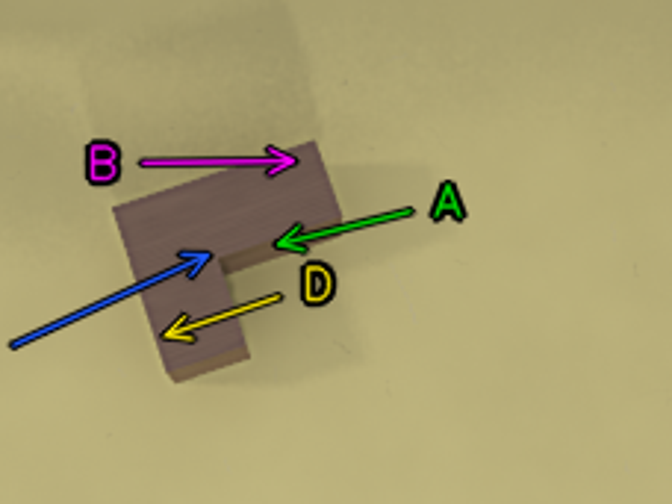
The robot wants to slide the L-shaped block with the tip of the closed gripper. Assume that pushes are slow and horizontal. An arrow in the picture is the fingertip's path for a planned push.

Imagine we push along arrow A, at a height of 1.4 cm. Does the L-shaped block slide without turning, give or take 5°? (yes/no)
yes
